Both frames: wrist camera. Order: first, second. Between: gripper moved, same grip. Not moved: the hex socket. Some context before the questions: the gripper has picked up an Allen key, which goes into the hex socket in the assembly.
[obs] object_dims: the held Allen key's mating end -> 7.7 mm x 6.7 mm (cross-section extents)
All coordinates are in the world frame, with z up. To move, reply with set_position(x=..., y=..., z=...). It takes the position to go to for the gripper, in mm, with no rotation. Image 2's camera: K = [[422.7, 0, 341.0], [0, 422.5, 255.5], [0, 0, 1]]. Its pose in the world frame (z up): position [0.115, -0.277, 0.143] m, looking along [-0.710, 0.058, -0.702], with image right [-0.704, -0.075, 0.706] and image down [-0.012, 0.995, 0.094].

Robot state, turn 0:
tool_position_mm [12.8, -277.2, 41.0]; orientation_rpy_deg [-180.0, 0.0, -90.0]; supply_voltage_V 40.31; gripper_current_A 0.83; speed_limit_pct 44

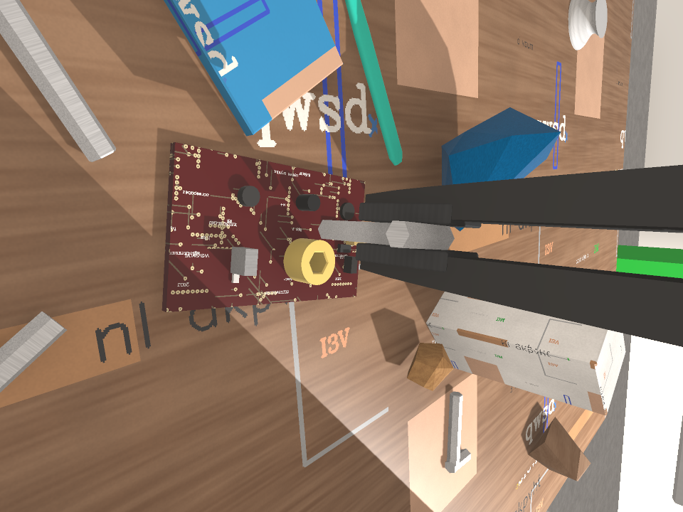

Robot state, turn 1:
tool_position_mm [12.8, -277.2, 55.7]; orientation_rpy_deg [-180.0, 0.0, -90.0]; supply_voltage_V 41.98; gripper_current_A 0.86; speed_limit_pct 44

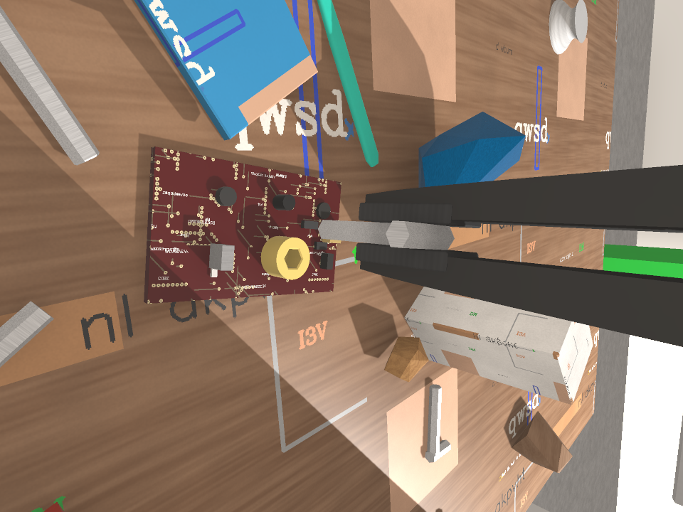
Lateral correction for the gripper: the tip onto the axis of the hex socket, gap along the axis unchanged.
set_position(x=12.1, y=-264.9, z=55.7)
